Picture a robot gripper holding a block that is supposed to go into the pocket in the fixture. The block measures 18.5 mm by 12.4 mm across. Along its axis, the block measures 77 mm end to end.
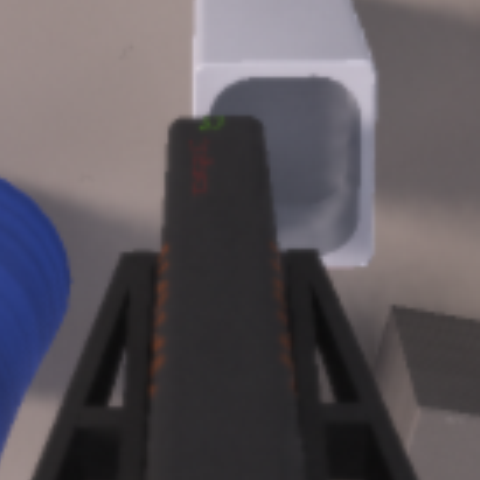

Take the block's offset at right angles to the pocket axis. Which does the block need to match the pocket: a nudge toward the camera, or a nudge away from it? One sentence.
It needs a nudge away from the camera.

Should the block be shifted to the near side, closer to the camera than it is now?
No

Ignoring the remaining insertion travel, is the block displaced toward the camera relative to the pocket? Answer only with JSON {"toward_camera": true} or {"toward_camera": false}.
{"toward_camera": true}

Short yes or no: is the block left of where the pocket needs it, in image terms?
Yes
